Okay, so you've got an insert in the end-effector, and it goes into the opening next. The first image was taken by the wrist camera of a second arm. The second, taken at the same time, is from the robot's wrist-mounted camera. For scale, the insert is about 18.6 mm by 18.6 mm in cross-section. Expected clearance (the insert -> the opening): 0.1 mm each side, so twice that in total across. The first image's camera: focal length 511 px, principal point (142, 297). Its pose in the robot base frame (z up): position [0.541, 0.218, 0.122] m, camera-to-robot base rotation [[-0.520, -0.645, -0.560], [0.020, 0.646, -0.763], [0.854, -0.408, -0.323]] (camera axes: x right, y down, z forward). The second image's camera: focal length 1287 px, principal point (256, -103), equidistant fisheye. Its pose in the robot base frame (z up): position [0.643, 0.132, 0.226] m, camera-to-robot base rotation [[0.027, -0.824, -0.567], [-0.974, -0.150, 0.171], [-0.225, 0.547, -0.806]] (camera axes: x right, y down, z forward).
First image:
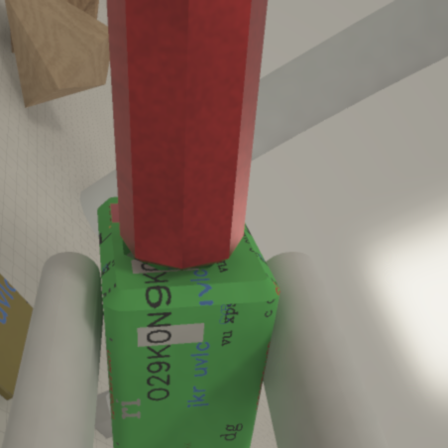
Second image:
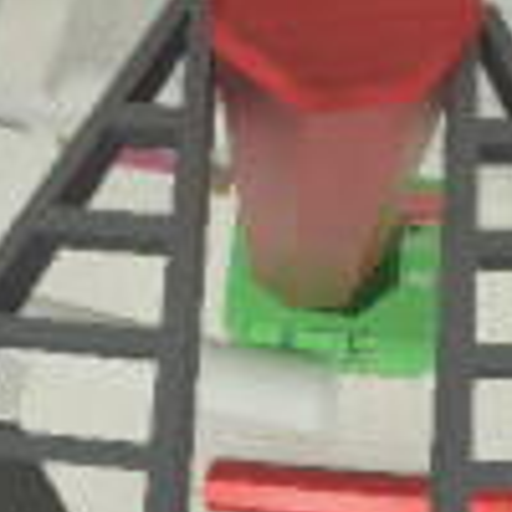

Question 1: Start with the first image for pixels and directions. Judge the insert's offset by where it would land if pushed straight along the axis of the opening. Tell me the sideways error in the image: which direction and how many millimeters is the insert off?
Right, 1 mm
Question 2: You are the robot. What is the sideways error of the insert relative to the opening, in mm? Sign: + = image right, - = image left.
+1 mm
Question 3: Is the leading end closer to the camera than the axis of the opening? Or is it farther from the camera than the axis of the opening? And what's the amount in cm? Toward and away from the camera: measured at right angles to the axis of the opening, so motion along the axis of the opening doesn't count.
Closer, 0.4 cm
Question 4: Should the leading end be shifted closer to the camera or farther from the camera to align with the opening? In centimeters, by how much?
Farther, 0.4 cm
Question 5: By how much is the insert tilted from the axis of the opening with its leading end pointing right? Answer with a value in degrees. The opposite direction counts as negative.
+1
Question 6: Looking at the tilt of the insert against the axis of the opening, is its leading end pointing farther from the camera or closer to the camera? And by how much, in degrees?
Closer, 1 deg
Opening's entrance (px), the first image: (176, 238)
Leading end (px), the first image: (181, 241)
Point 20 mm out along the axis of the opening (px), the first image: (180, 123)
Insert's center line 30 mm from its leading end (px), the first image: (185, 40)
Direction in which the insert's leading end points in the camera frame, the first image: [0.02, 0.81, 0.59]
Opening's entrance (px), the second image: (338, 252)
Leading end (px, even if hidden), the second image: (310, 248)
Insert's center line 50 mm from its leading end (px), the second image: (319, 171)
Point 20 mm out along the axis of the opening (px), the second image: (341, 229)
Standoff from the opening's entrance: 0.2 cm
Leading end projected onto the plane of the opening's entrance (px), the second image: (310, 250)
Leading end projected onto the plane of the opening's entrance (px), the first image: (180, 251)
